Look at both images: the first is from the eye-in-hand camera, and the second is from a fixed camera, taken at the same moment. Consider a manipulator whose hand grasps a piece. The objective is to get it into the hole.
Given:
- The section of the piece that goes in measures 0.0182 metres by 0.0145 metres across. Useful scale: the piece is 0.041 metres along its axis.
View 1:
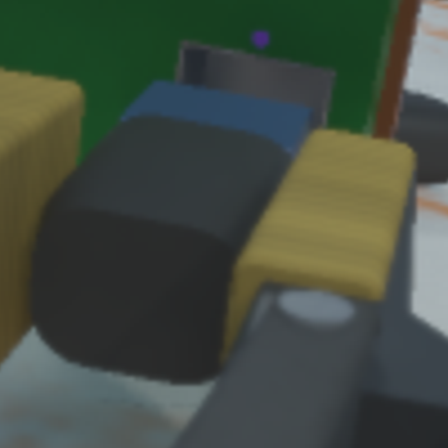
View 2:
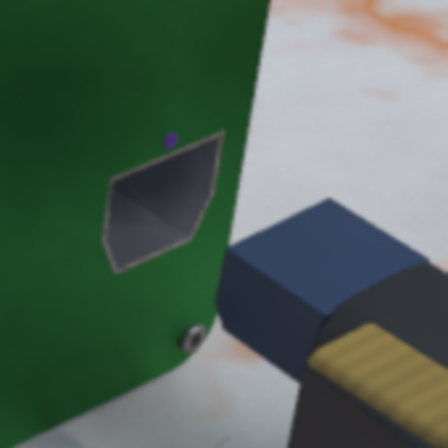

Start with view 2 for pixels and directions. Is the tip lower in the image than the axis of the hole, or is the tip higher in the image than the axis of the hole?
Higher

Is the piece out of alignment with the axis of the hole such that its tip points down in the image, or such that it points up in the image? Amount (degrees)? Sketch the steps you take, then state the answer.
Tip at [266, 266]
10 mm back along its center line: [327, 307]
If it were straight, that would be at [327, 304]
The difference has a component of 2.3 px down in the image
At about 8.26 px/mm, that's 2.3 / 8.26 = 0.3 mm
Its tail end leans asin(0.3 / 10) = 2° that way, so its tip points up in the image
=> Up, 2°
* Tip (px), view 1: [225, 153]
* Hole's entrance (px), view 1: [247, 117]
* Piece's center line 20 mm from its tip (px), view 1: [188, 213]
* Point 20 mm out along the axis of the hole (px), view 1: [215, 157]
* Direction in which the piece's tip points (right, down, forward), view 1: [-0.03, -0.38, 0.92]
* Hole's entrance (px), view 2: [160, 206]
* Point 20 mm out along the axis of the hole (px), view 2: [273, 277]
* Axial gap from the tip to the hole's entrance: 18.1 mm
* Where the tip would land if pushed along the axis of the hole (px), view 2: [164, 203]
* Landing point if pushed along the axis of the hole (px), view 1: [253, 117]
